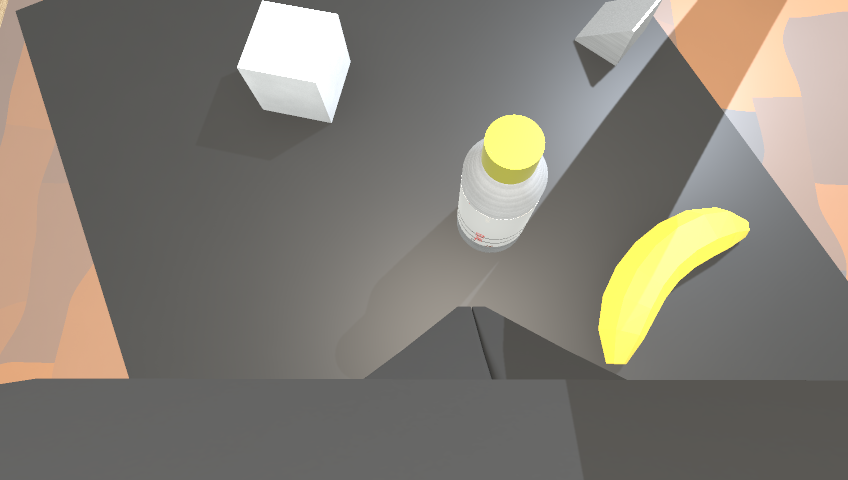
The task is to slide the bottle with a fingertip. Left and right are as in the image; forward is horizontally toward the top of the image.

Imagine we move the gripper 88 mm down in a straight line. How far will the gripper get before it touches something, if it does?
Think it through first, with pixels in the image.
Path of the gripper's tip: (471, 330) to (459, 350)
Height above the table: 182 mm to 94 mm
Nothing is in the way.
Answer: All the way
